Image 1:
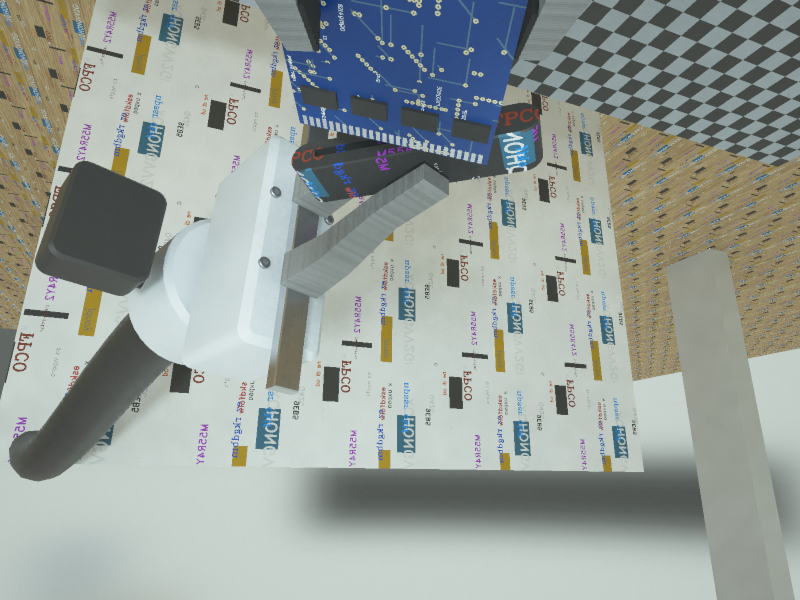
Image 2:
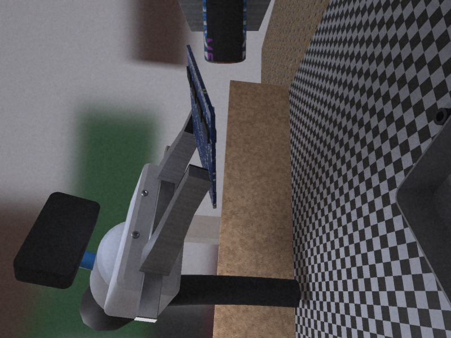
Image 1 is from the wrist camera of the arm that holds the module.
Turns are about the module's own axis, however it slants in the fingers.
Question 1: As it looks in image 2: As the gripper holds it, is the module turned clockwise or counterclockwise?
Counterclockwise

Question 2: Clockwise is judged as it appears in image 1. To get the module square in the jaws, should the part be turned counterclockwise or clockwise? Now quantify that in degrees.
Counterclockwise, 13°

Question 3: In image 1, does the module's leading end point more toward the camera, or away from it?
Away

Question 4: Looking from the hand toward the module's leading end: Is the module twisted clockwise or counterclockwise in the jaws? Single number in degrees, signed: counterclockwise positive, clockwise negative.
-13

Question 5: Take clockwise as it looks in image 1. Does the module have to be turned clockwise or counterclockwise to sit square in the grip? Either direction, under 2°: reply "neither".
Counterclockwise
